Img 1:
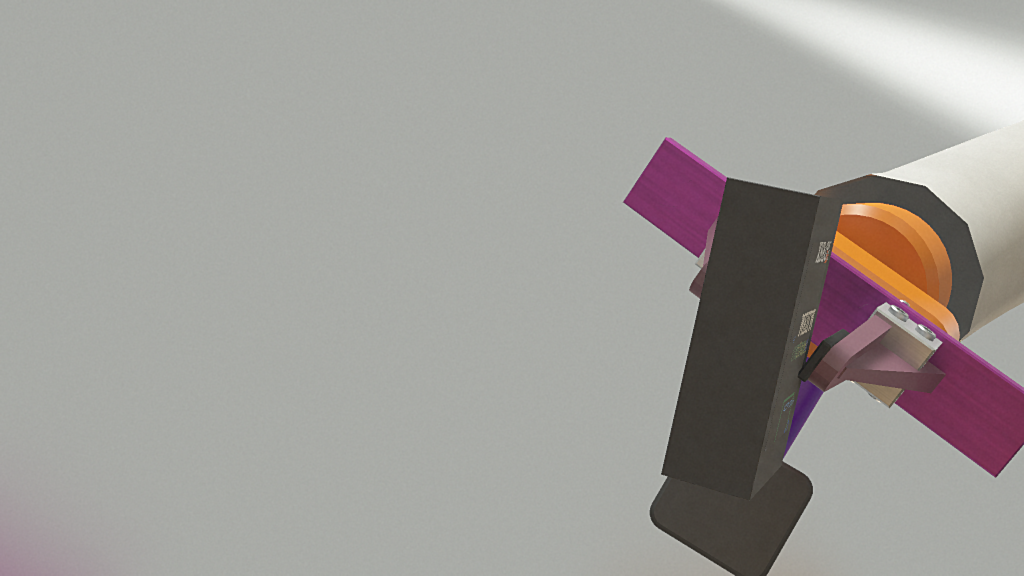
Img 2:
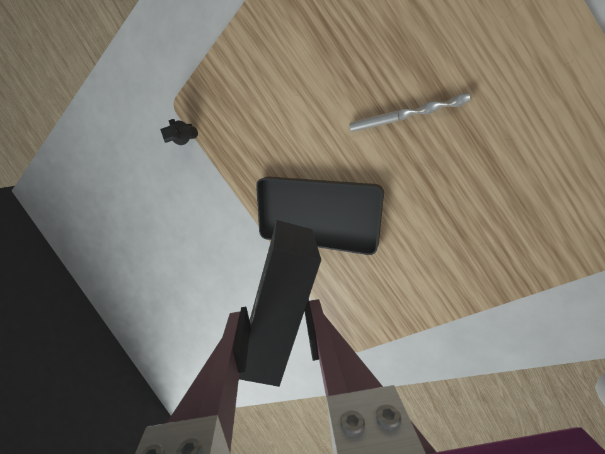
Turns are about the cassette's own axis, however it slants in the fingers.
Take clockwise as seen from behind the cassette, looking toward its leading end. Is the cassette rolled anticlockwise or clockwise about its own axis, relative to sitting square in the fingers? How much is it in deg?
23° clockwise
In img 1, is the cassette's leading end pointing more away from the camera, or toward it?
toward
